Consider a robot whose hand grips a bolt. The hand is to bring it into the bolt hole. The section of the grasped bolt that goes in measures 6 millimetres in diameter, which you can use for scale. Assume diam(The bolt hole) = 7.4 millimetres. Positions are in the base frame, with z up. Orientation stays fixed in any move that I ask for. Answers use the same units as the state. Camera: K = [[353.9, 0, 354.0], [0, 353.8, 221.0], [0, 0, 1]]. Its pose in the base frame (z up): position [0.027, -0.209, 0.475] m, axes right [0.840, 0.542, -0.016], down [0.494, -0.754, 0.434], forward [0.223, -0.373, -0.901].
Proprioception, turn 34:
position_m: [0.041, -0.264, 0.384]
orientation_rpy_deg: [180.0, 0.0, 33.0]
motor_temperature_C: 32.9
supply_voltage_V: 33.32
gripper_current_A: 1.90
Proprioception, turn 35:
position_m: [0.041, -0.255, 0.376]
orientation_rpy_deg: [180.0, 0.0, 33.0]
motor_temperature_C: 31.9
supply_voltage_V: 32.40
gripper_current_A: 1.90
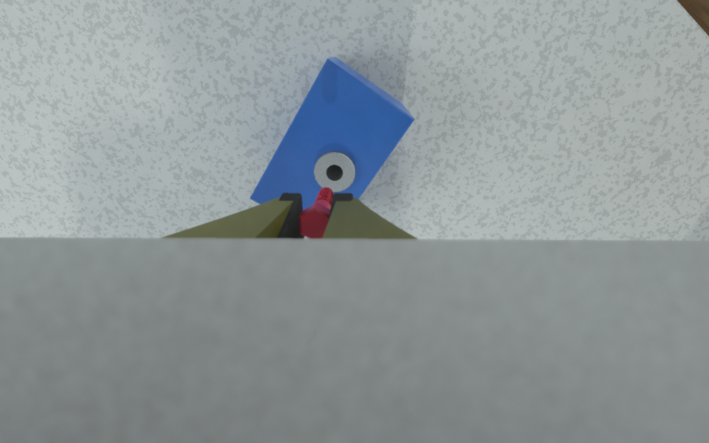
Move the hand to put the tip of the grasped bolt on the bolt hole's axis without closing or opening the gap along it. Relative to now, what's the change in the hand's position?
[0.000, 0.003, 0.000]
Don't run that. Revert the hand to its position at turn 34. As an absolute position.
[0.041, -0.264, 0.384]
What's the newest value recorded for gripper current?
1.90 A
